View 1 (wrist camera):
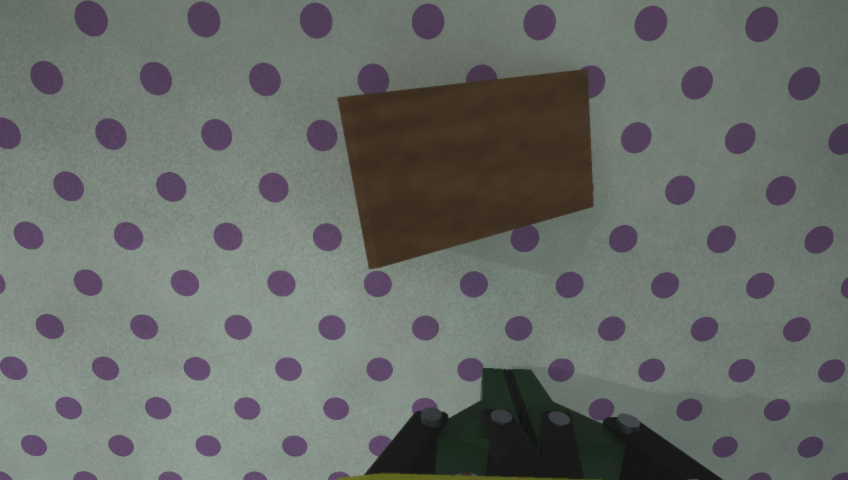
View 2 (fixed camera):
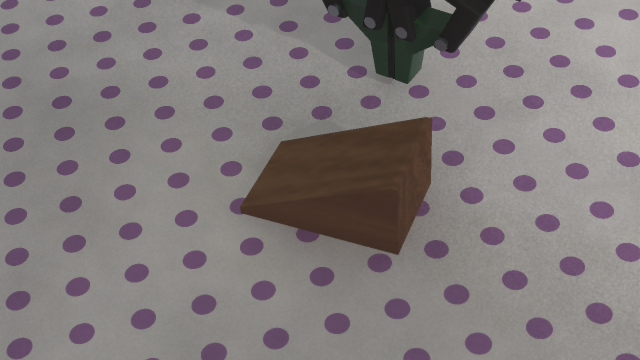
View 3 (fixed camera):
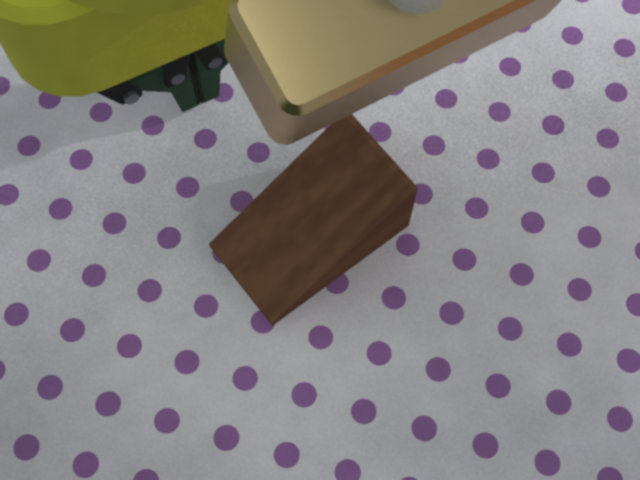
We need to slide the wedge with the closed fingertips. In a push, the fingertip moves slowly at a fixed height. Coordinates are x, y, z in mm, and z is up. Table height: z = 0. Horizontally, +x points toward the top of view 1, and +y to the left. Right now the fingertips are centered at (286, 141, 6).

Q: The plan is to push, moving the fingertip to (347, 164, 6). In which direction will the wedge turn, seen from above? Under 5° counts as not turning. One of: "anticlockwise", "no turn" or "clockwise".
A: clockwise

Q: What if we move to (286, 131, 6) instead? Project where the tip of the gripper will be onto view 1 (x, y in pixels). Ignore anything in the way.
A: (540, 385)

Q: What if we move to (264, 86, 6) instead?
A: (690, 451)
